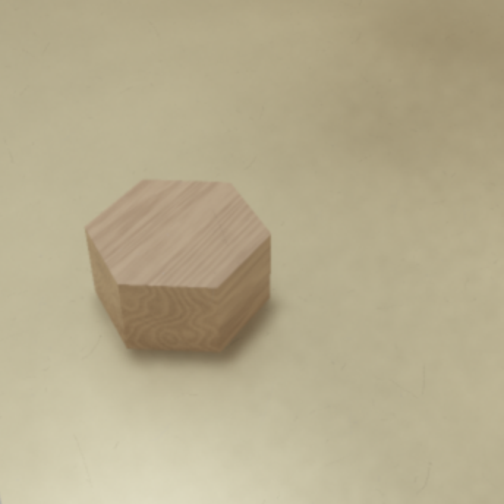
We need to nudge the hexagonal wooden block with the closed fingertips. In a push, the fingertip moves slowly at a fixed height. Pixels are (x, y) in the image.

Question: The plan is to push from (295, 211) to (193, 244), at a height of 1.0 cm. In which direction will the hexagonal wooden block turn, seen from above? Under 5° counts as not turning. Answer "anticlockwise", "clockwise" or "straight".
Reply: anticlockwise
